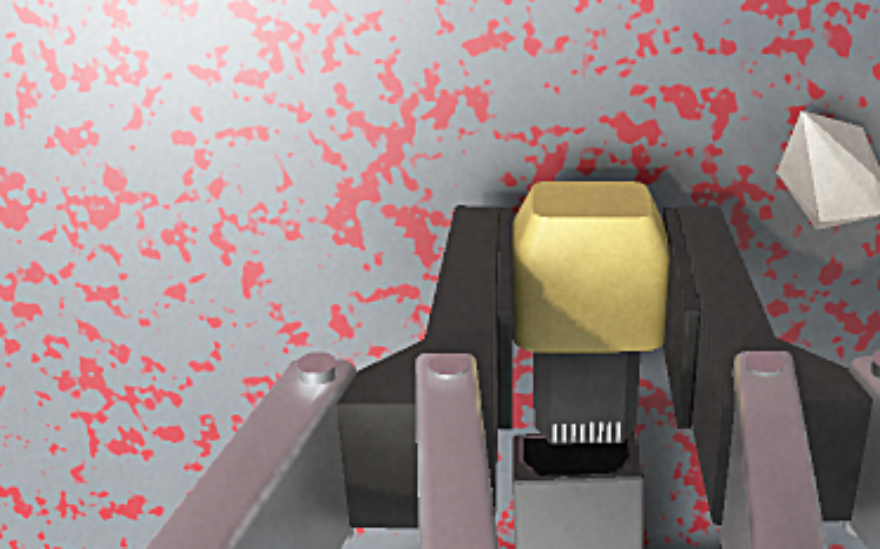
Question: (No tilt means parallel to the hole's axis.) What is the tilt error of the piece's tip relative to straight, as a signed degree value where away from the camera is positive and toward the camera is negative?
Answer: +6°

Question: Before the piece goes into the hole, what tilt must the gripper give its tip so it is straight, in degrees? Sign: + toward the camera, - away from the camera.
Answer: +6°

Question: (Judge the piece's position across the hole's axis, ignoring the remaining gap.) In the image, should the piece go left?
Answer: Yes

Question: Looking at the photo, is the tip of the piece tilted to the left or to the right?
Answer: To the left.

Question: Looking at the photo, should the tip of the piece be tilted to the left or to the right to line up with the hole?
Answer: To the right.

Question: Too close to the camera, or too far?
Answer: Too far.
